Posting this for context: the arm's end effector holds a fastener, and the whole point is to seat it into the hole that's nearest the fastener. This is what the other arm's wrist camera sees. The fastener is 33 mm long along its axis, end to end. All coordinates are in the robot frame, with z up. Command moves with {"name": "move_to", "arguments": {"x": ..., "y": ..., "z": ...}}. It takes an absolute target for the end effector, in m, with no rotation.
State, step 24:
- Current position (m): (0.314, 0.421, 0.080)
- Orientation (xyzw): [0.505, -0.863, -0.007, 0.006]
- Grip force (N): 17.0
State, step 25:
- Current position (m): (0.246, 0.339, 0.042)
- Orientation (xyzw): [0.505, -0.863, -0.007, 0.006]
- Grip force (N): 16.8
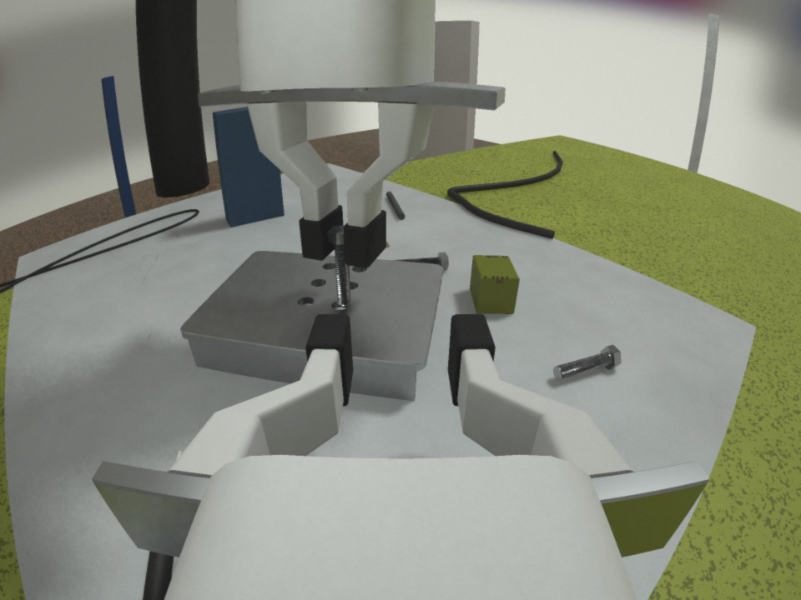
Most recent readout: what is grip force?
16.8 N

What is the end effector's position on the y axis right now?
0.339 m

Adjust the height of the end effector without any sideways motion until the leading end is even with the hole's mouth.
{"name": "move_to", "arguments": {"x": 0.246, "y": 0.339, "z": 0.042}}

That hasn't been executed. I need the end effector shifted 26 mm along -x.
{"name": "move_to", "arguments": {"x": 0.220, "y": 0.339, "z": 0.042}}
